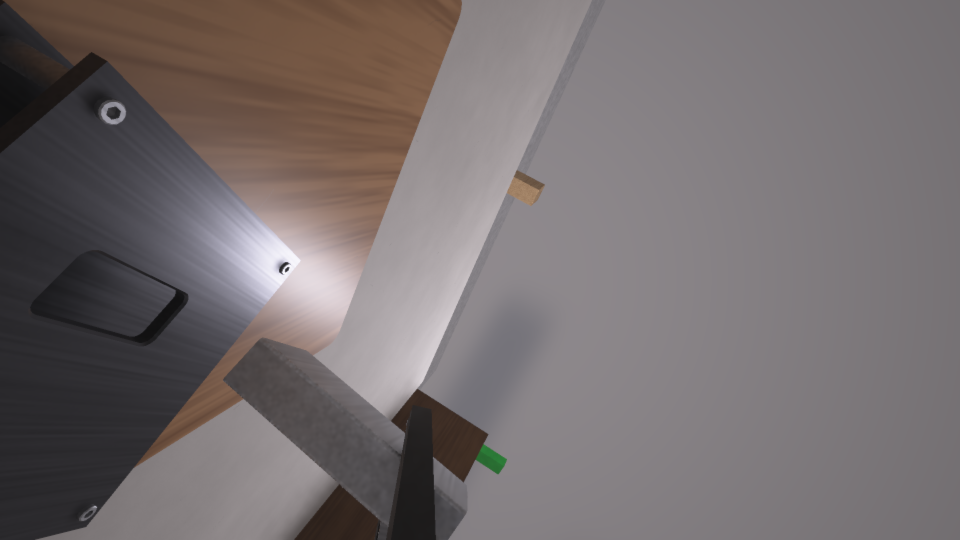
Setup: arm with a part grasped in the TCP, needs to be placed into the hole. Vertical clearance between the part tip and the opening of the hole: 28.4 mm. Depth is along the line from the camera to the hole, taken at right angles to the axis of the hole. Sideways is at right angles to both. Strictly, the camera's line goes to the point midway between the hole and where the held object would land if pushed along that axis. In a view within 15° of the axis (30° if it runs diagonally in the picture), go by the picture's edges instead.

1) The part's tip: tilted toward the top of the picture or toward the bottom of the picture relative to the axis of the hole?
Up
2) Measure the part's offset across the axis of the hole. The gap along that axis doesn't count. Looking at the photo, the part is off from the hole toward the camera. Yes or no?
No
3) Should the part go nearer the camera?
Yes
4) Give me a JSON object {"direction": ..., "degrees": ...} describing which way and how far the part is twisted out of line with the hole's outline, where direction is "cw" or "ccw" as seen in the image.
{"direction": "ccw", "degrees": 3}
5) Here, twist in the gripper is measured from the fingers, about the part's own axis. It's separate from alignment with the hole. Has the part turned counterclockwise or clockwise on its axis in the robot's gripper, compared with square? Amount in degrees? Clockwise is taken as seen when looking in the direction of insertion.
Clockwise, 28°
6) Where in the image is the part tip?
(270, 363)
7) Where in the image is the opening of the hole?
(122, 304)
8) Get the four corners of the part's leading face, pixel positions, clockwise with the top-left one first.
(261, 336), (308, 350), (278, 385), (221, 380)
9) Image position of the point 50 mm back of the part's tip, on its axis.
(430, 501)
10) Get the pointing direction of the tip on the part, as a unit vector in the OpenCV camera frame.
[-0.79, -0.59, 0.15]
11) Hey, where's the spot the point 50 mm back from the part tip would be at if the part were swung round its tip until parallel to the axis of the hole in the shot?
(444, 480)
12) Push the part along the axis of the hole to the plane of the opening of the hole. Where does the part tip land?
(182, 304)
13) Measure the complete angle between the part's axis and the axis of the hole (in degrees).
7°
